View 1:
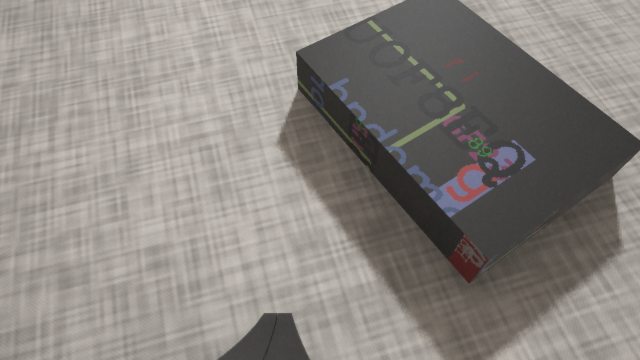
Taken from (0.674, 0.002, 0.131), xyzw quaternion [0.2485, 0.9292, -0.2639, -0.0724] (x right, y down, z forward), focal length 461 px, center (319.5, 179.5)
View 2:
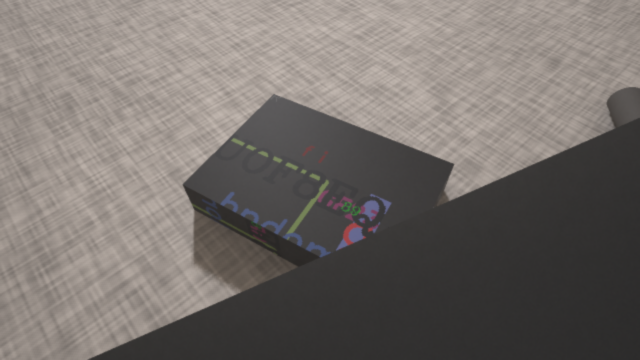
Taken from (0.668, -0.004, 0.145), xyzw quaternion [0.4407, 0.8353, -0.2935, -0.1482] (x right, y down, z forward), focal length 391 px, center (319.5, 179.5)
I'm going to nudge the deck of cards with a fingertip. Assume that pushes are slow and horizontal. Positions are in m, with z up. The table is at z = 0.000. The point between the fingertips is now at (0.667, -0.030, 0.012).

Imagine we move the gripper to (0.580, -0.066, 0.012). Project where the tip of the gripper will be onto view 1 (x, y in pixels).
(458, 98)

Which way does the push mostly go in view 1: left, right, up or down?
up

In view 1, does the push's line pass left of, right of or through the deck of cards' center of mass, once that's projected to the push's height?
Through it

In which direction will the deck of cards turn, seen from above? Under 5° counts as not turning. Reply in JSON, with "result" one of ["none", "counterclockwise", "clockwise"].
{"result": "none"}
